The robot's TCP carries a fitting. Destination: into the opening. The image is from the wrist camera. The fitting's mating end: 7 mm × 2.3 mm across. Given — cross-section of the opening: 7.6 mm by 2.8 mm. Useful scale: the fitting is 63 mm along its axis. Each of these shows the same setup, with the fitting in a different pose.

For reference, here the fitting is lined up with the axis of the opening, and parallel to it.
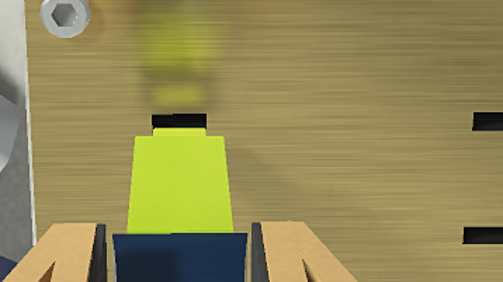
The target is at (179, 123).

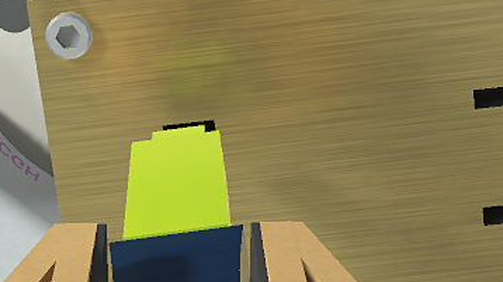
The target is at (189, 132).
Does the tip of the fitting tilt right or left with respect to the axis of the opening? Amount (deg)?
left, 3 degrees
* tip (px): (179, 136)
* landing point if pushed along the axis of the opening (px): (183, 116)

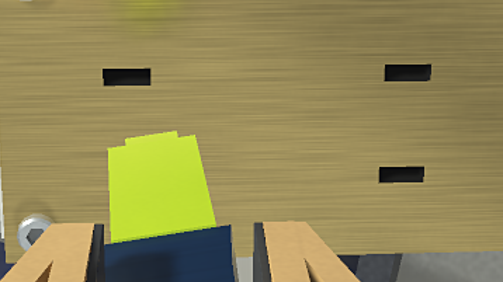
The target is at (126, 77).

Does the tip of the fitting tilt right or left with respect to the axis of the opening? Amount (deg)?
left, 2 degrees
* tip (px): (152, 142)
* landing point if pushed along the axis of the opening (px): (149, 76)

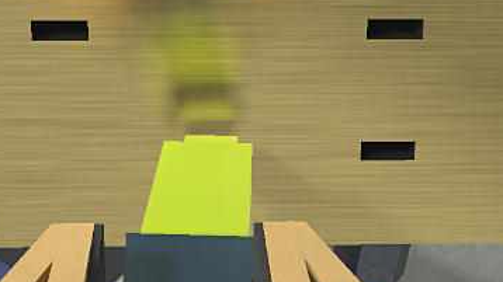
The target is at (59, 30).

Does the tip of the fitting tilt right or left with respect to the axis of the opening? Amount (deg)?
right, 5 degrees
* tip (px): (211, 143)
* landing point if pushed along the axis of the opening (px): (211, 134)

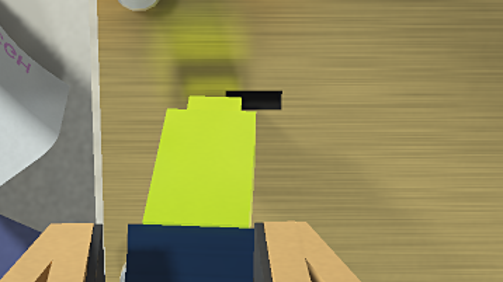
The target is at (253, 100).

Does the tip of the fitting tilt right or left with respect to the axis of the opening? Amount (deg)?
right, 5 degrees
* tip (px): (215, 104)
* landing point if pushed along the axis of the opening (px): (215, 102)

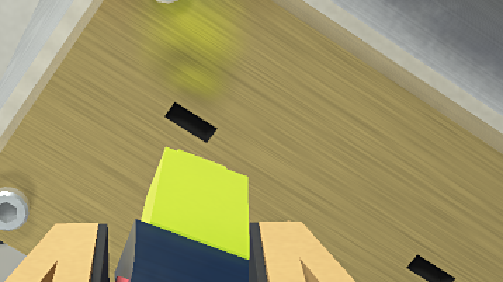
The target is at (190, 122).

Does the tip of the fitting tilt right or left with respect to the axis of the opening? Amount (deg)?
right, 2 degrees
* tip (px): (199, 164)
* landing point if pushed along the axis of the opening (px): (198, 127)

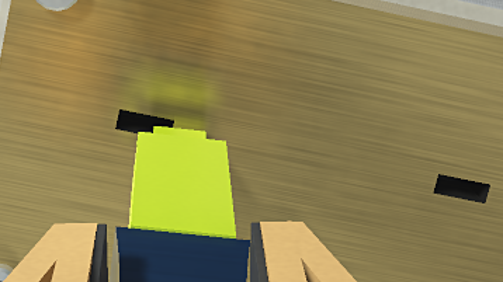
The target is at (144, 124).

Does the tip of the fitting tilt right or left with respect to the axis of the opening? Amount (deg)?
right, 1 degree
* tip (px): (178, 136)
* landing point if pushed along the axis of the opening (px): (178, 135)

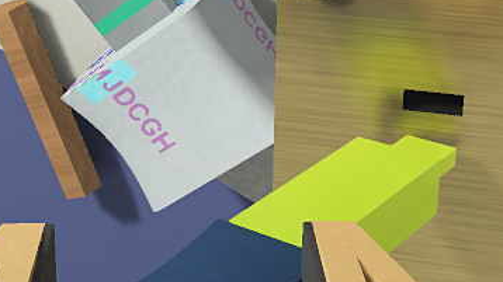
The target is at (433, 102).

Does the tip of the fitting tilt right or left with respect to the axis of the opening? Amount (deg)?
right, 19 degrees
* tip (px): (431, 149)
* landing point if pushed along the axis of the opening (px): (433, 145)
